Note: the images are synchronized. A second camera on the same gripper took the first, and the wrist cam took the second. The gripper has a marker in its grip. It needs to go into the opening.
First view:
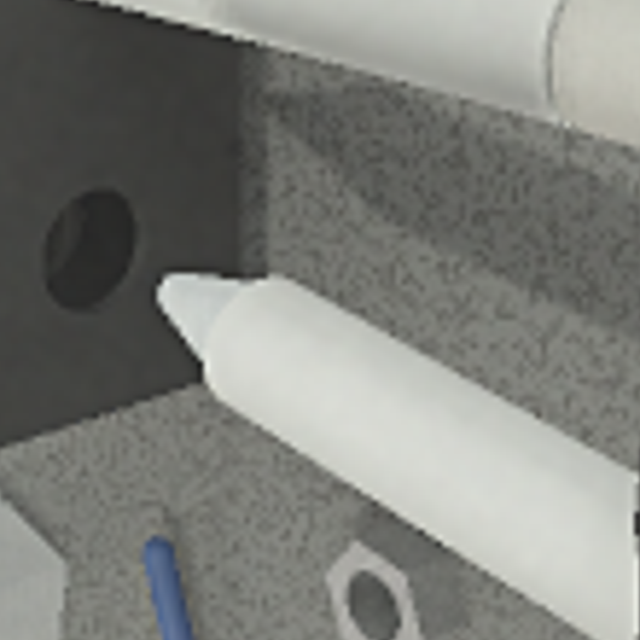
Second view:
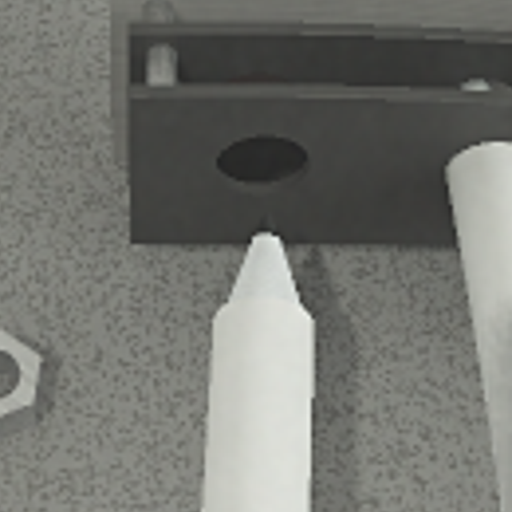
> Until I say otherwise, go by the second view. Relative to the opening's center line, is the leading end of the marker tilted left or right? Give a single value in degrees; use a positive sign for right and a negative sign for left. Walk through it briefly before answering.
Leading end at (267, 217)
50 mm back along its center line: (256, 494)
If it were straight, that would be at (291, 497)
The difference has a component of 34.7 px left
At about 6.89 px/mm, that's 34.7 / 6.89 = 5.0 mm
Its back end leans asin(5.0 / 50) = 6° that way, so its leading end points right
=> 6
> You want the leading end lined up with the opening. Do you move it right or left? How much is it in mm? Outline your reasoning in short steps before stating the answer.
Leading end at (267, 217), opening at (262, 166)
Gap along the axis ≈ 10.8 mm
Pushed straight in, it lands at (261, 165)
Its miss has a component of 0.4 px left
Scale that way ≈ 6.0 px/mm
Offset = 0.4 / 6.0 = 0.1 mm
=> Right, 0.1 mm
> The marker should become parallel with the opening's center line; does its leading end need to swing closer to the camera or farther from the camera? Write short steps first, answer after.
Leading end at (267, 217)
50 mm back along its center line: (256, 494)
If it were straight, that would be at (291, 497)
The difference has a component of 4.3 px closer to the camera
At about 2.79 px/mm, that's 4.3 / 2.79 = 1.5 mm
Its back end leans asin(1.5 / 50) = 2° that way, so its leading end points farther from the camera
=> Closer
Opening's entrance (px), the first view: (95, 251)
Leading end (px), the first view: (147, 275)
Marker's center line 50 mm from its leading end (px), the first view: (440, 450)
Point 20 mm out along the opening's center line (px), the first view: (197, 294)
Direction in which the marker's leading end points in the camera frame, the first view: [-0.71, -0.40, 0.58]
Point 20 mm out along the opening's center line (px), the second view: (272, 264)
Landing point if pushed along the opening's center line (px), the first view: (94, 252)
